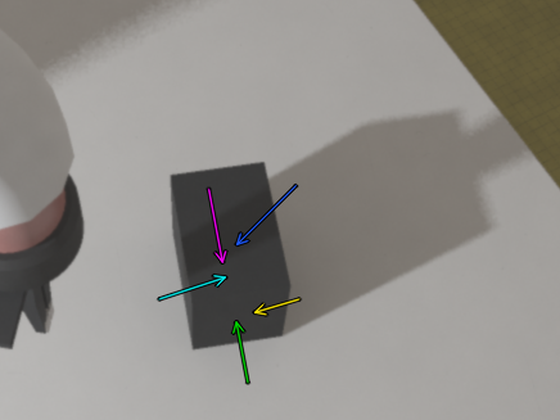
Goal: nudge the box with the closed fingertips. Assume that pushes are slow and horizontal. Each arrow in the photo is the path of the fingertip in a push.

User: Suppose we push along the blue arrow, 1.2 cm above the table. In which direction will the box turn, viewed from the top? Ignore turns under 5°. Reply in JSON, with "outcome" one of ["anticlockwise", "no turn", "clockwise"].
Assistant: {"outcome": "anticlockwise"}
